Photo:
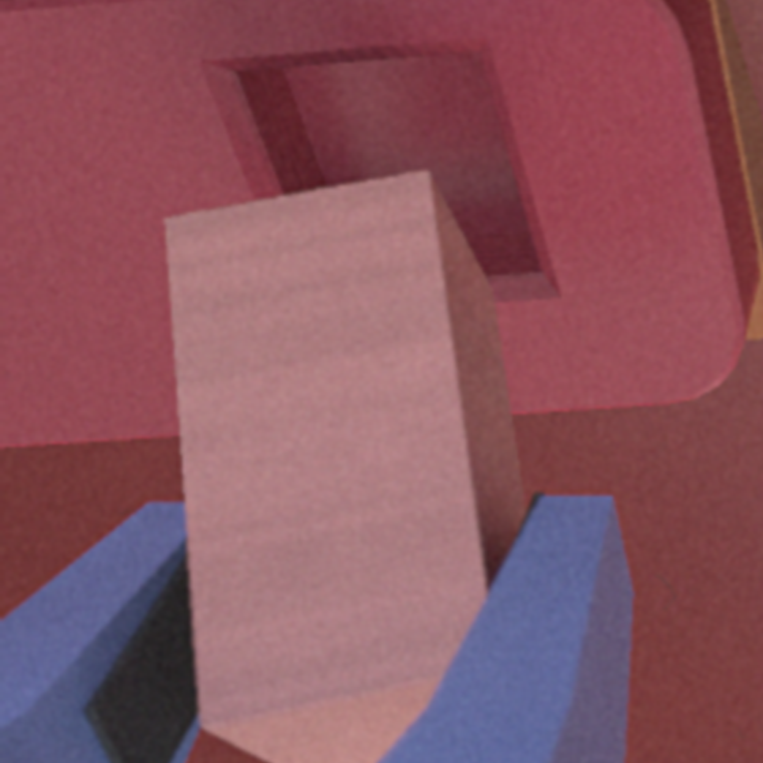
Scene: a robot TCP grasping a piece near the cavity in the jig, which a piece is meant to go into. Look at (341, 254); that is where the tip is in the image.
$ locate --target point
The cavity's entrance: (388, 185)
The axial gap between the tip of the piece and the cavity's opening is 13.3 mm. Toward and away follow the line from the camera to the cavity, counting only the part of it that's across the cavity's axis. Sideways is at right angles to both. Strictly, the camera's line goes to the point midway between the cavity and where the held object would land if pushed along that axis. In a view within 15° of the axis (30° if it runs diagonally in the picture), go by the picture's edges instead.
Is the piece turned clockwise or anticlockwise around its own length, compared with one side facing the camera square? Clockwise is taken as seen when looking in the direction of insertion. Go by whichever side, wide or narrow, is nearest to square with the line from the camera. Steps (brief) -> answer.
Across its tip, its midline runs from (218, 277) to (462, 232)
Square to the camera, that would run from (209, 261) to (466, 249)
So it's rolled about 15° anticlockwise
Answer: Anticlockwise
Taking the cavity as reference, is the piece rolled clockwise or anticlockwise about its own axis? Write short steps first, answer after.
Across its tip, its midline runs from (218, 277) to (462, 232)
Matched to the cavity, that would run from (221, 281) to (460, 229)
So it's rolled about 3° clockwise
Answer: Clockwise
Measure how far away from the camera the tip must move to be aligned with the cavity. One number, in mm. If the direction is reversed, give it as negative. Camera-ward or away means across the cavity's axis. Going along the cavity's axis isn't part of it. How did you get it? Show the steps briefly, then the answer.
Tip at (341, 254), cavity at (388, 185)
Gap along the axis ≈ 13.3 mm
Pushed straight in, it lands at (387, 187)
Its miss has a component of 1.8 px further from the camera
Scale that way ≈ 8.75 px/mm
Offset = 1.8 / 8.75 = 0.2 mm
Answer: -0.2
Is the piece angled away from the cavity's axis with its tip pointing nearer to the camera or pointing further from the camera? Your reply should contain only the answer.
Nearer
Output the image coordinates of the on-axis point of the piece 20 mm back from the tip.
(364, 457)
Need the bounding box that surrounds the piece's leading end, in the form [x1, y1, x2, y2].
[164, 167, 492, 332]
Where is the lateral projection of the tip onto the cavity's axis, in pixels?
(342, 253)
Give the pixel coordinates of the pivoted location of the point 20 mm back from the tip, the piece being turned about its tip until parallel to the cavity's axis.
(258, 378)
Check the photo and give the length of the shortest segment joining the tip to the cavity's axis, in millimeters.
0.2
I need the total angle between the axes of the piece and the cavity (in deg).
35
